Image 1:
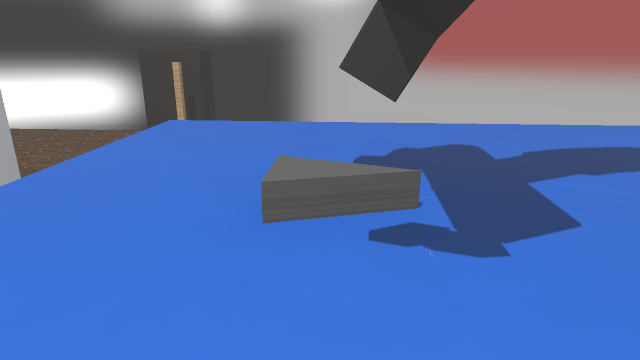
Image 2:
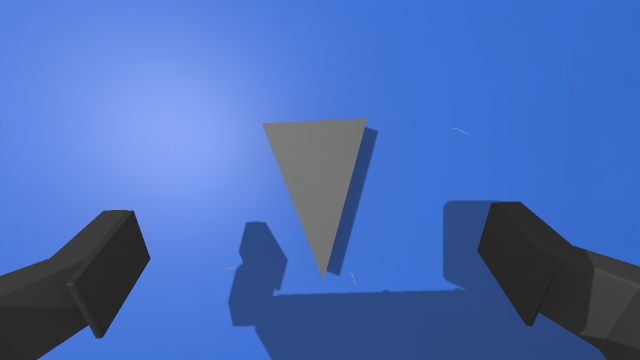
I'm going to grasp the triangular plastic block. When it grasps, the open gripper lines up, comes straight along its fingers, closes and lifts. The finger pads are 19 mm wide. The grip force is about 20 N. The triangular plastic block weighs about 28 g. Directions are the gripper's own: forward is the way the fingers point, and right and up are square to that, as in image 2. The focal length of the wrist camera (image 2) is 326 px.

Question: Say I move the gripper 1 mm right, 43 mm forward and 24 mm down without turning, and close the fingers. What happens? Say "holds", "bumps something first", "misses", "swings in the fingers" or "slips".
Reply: holds

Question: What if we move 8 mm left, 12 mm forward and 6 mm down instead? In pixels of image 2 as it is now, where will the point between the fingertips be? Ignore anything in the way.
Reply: (291, 223)

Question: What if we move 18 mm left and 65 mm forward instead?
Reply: (276, 147)

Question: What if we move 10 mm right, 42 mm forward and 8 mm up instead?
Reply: (338, 149)
